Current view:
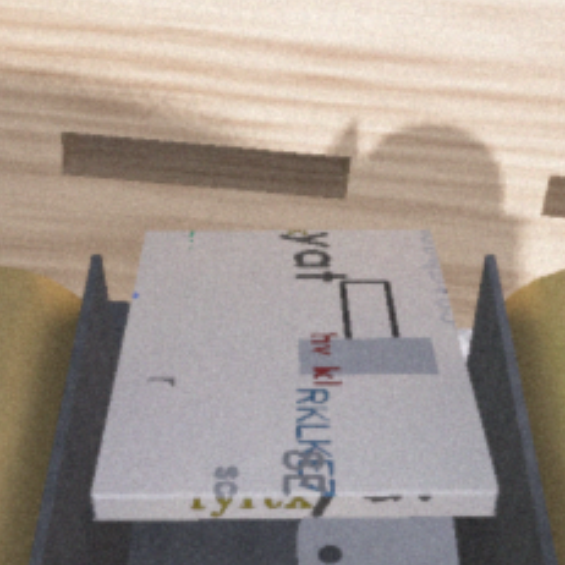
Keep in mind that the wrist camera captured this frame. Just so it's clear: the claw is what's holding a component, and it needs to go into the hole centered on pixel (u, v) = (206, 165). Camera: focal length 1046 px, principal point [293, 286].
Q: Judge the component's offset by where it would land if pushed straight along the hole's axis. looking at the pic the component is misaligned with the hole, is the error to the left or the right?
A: to the right
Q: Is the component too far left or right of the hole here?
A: right
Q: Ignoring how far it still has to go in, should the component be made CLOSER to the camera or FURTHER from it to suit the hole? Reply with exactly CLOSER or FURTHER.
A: CLOSER
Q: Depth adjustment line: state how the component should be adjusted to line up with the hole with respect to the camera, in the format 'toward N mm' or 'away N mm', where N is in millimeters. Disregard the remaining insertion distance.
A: toward 2.5 mm
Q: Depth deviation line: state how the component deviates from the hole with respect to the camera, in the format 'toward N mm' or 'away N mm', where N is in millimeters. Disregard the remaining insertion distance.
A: away 2.5 mm
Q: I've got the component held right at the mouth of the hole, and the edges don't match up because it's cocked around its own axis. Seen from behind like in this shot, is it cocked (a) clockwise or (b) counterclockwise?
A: b
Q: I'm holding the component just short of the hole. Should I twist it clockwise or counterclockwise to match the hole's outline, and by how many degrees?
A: Clockwise, 5 degrees.
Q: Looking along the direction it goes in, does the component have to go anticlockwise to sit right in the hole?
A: No
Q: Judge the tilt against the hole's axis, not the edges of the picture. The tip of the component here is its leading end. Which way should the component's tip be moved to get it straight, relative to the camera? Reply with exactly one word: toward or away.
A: away
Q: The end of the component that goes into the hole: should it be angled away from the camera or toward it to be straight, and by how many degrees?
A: Away from the camera, 4°
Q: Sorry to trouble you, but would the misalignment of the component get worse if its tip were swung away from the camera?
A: No
